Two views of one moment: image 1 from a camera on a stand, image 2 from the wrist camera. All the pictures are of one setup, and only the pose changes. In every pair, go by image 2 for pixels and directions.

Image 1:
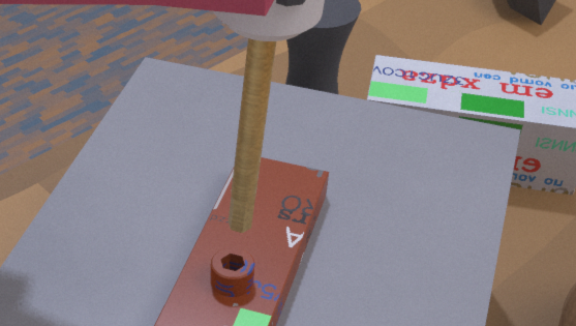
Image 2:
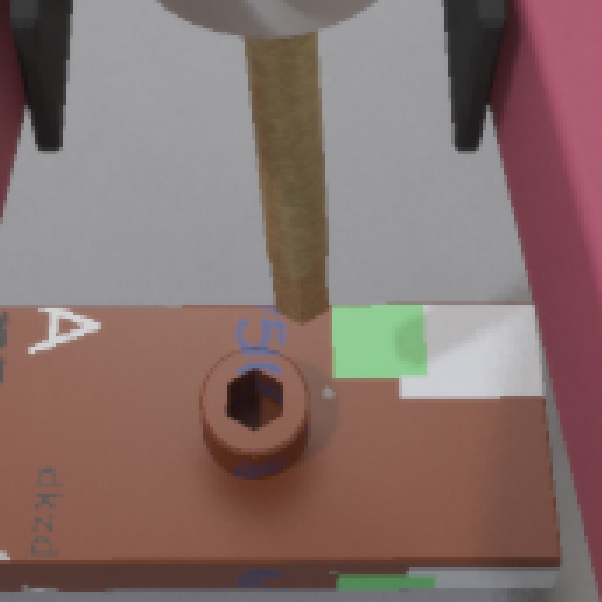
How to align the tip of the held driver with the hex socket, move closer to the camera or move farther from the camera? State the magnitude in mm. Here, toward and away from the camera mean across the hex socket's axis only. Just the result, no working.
closer, 3 mm

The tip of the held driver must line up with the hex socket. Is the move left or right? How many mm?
left, 5 mm

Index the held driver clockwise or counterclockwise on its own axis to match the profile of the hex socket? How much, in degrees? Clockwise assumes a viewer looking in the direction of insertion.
0°

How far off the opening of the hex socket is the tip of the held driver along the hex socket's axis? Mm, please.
18 mm

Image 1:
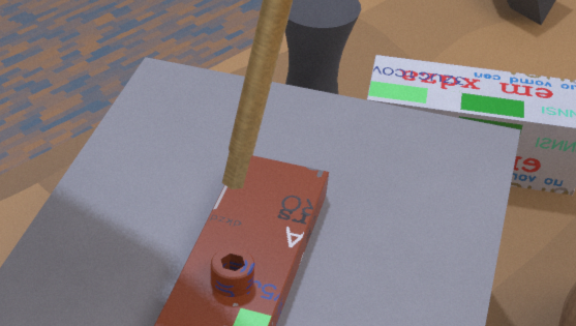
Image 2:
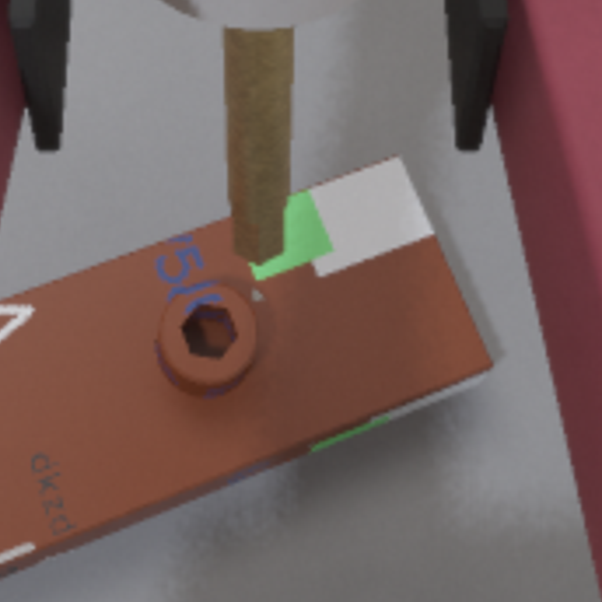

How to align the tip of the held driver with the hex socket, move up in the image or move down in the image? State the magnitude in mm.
down, 2 mm

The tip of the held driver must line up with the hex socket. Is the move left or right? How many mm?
left, 3 mm

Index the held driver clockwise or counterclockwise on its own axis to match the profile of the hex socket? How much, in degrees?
counterclockwise, 22°

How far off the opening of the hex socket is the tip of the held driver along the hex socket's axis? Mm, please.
30 mm
